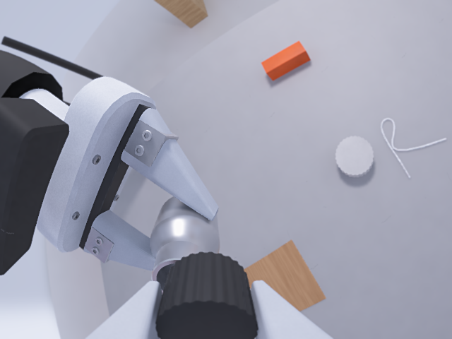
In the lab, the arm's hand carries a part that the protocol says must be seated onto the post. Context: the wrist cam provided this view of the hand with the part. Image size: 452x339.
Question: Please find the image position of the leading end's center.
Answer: (207, 284)

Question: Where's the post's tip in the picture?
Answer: (180, 281)

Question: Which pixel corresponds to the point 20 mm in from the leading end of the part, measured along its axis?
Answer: (206, 326)

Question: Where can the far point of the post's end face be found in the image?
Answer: (180, 299)

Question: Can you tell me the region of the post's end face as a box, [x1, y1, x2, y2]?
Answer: [152, 260, 208, 299]

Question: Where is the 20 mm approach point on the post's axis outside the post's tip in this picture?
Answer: (175, 319)

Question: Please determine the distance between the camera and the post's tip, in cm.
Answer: 9.9 cm

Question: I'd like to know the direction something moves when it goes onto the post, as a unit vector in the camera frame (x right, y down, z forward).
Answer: [-0.07, -0.30, 0.95]

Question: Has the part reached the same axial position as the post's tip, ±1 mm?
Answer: no

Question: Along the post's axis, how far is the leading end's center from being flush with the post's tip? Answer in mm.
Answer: 8.3 mm

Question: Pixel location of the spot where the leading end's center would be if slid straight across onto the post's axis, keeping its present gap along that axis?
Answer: (178, 296)

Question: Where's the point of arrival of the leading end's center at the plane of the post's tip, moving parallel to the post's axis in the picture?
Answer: (207, 270)

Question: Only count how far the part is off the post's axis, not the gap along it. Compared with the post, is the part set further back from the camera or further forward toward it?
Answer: Further forward

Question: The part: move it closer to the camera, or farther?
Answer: Farther

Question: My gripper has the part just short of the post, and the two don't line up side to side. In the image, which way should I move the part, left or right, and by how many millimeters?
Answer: Left, 10.5 mm

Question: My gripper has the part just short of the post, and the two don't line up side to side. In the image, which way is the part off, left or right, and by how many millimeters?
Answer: Right, 10.5 mm

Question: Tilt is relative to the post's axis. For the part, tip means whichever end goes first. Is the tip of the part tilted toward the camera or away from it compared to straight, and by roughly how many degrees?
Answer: Away from the camera, 3°
